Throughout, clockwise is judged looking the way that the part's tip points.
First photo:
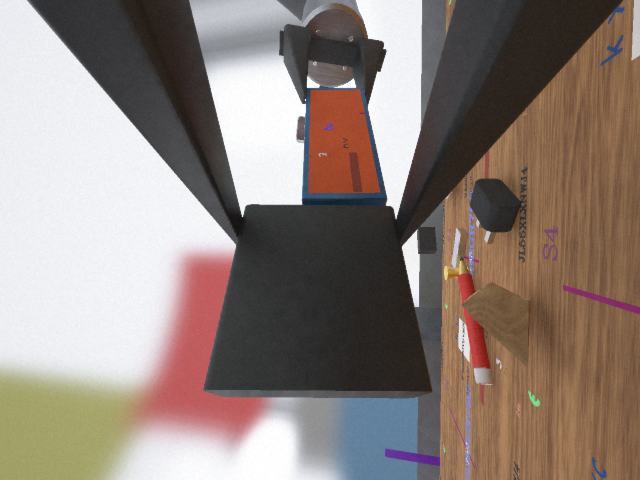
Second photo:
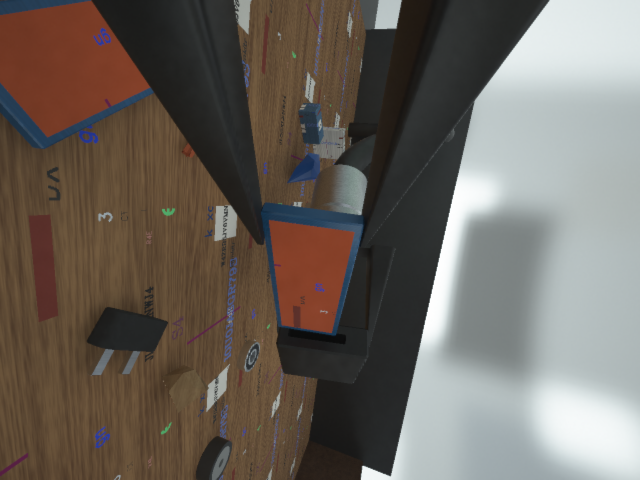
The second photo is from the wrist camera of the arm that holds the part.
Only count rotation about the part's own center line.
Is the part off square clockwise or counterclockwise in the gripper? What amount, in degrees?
Clockwise, 8.3°

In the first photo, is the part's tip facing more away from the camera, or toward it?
Toward
